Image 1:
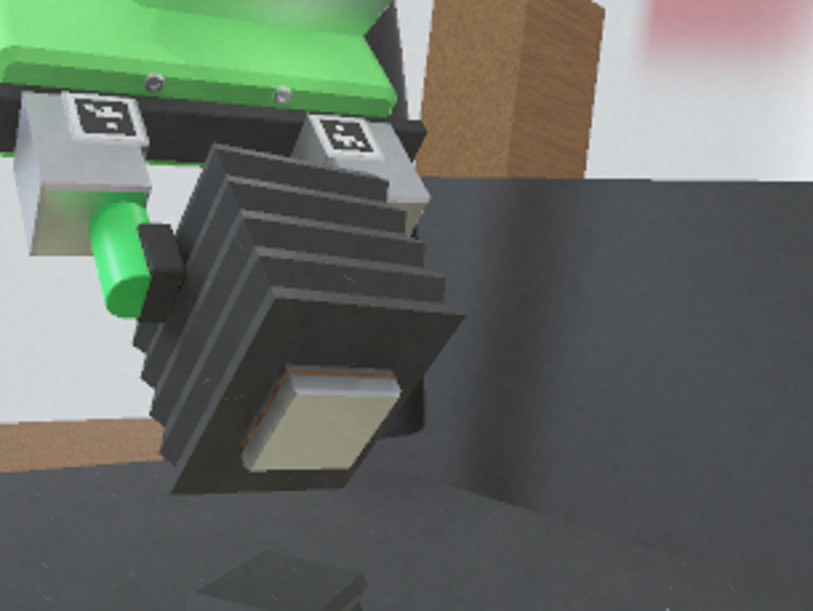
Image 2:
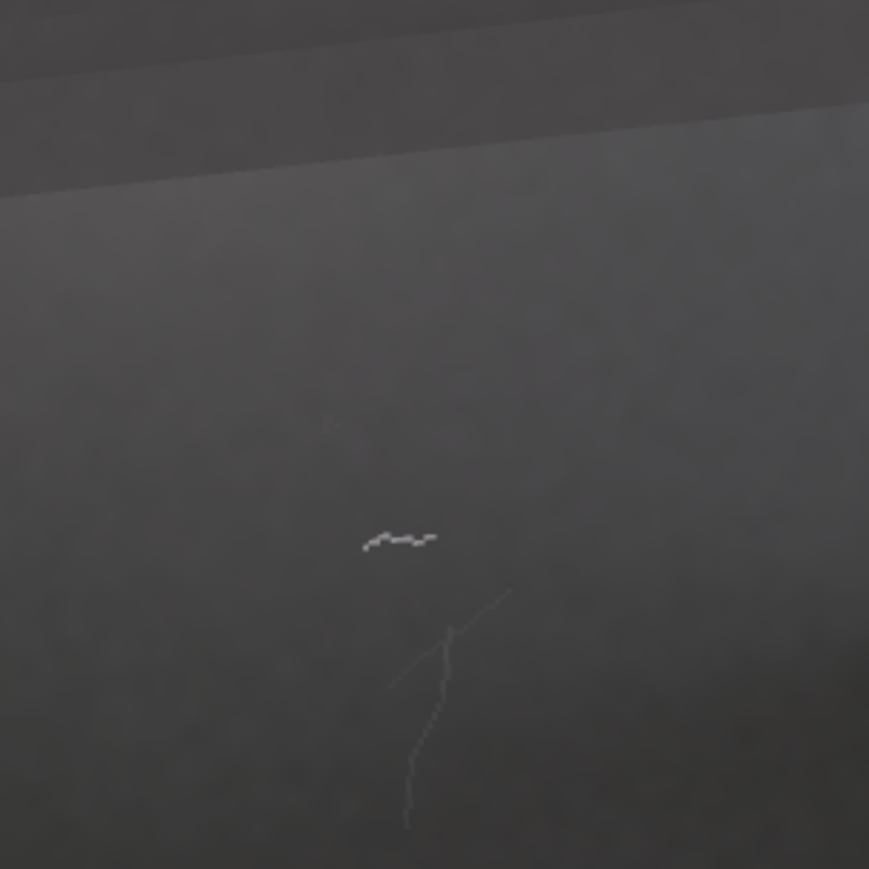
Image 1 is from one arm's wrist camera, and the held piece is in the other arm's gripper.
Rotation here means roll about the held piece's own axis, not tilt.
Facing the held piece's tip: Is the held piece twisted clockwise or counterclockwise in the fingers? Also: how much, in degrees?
7° clockwise
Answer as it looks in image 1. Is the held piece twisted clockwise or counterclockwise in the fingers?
Clockwise
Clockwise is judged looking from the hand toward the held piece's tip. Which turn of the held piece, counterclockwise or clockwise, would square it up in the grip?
Clockwise
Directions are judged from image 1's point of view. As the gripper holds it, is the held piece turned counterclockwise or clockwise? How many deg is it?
7° clockwise
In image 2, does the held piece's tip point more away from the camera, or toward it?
Away
